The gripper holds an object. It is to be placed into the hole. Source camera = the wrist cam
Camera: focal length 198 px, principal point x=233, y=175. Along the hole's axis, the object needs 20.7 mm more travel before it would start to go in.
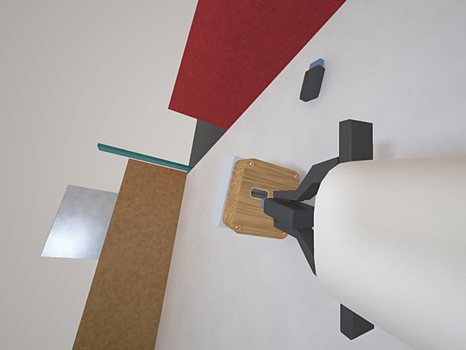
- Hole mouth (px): x=259, y=194
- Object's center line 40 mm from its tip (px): x=304, y=217
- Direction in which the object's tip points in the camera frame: [-0.35, -0.10, 0.93]
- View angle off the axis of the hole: 31°
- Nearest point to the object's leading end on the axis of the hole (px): x=273, y=196
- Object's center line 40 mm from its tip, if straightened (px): x=307, y=212
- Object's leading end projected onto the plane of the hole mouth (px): x=256, y=198

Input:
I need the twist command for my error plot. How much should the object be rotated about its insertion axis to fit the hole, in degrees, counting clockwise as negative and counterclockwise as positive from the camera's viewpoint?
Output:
-13°

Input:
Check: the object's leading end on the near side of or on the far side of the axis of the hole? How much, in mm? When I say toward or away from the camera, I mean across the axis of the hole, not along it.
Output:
Near side, 1.9 mm

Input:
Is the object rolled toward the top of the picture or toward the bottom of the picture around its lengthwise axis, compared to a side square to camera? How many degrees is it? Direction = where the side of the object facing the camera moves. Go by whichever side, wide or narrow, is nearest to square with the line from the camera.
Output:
Down, 23°

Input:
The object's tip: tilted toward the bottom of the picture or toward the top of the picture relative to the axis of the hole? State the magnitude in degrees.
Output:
Up, 5°

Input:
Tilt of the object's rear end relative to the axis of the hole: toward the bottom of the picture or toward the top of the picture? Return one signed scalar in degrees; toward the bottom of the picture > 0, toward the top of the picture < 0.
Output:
5

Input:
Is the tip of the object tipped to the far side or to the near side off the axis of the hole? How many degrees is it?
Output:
Far side, 2°

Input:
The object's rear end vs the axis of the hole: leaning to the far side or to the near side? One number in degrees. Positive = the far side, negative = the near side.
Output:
-2
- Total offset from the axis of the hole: 5.1 mm
